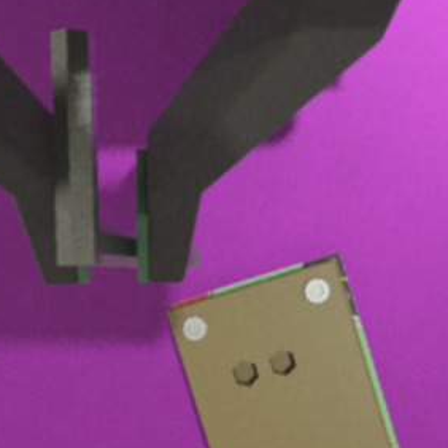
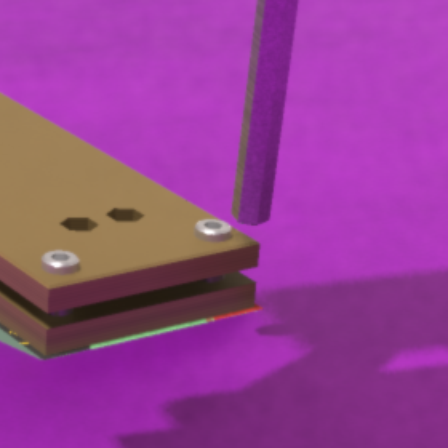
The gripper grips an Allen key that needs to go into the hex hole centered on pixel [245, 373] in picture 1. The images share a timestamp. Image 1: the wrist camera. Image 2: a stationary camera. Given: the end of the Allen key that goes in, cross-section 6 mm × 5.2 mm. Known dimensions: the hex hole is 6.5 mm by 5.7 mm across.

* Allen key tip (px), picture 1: (189, 256)
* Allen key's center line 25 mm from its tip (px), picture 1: (164, 253)
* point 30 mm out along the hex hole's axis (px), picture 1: (227, 397)
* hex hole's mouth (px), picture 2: (125, 215)
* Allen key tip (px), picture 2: (249, 218)
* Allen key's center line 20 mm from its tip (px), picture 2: (265, 97)
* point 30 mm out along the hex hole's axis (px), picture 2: (136, 40)
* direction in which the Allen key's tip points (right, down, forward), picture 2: [-0.05, 0.88, 0.47]
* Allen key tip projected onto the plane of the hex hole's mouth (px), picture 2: (244, 276)
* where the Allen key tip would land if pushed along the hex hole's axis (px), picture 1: (196, 254)
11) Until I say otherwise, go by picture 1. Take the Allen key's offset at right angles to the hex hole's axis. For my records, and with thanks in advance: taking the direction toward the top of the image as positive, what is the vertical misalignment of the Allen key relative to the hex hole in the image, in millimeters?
+27.1 mm
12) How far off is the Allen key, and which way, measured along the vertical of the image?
27.1 mm toward the top
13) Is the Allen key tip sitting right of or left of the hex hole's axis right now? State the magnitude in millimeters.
left, 11.4 mm
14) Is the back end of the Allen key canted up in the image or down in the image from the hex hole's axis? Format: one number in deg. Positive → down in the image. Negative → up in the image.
-3
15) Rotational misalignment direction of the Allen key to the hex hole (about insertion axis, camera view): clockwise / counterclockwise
clockwise
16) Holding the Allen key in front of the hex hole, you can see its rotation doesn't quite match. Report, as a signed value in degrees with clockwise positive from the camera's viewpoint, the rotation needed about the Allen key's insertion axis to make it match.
-16 degrees
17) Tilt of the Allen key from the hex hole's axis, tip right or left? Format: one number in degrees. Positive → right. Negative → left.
+1
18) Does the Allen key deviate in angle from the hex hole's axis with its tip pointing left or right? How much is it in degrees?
right, 1 degree
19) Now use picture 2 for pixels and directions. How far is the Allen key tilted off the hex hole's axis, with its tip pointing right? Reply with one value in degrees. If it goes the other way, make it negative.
-2
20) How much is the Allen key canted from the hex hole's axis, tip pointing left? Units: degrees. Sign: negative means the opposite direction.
+2
